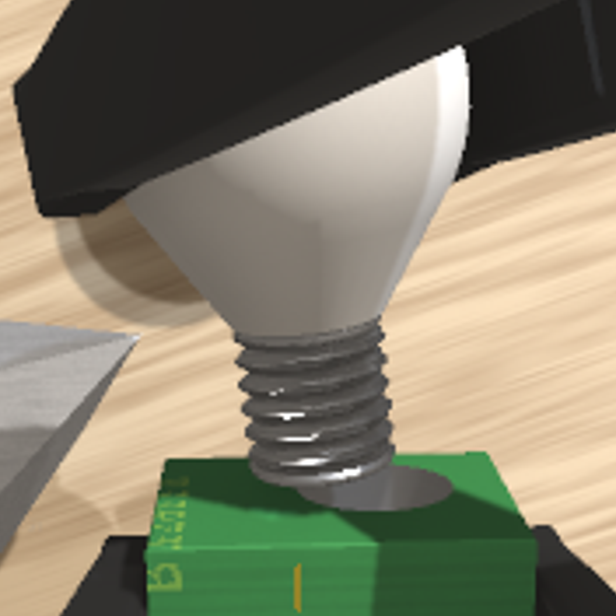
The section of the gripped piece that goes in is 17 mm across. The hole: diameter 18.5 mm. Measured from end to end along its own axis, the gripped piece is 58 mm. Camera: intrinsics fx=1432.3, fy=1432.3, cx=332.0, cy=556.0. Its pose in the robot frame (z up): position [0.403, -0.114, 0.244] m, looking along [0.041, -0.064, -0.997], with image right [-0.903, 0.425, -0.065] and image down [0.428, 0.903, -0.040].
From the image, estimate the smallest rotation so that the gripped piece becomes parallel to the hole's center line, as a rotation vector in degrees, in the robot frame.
[2, -3, -5]
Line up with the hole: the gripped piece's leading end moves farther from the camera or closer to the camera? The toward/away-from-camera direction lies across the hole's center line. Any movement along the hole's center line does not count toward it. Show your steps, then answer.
Leading end at (323, 463), hole at (375, 486)
Gap along the axis ≈ 4.3 mm
Pushed straight in, it lands at (323, 499)
Its miss has a component of 13.3 px closer to the camera
Scale that way ≈ 2.62 px/mm
Offset = 13.3 / 2.62 = 5.1 mm
=> Farther
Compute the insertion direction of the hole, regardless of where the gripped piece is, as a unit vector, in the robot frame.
[0.41, 0.83, -0.38]
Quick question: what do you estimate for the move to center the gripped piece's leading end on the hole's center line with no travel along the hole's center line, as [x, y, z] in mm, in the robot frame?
[-6.0, 0.7, -5.0]
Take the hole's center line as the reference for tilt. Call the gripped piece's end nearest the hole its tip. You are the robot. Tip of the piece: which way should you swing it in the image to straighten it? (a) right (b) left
b
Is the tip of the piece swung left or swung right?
It's swung right.
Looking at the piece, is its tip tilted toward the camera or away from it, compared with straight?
away
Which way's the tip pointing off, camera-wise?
Away from the camera.
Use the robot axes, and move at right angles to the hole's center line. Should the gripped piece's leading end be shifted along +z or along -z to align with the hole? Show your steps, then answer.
Move right ≈ 6.0 mm, along [-0.90, 0.42, -0.05]
Move farther from the camera ≈ 5.1 mm, along [-0.12, -0.37, -0.92]
z: 6.0 × -0.05 + 5.1 × -0.92 = -5.0 mm
=> -z
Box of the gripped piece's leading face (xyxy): [255, 441, 390, 487]
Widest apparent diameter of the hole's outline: 157 px
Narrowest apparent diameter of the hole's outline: 47 px
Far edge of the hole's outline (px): (373, 463)
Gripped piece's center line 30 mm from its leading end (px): (293, 194)
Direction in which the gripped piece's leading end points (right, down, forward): [0.10, 0.92, 0.38]
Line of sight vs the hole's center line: 73°
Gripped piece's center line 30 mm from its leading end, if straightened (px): (320, 191)
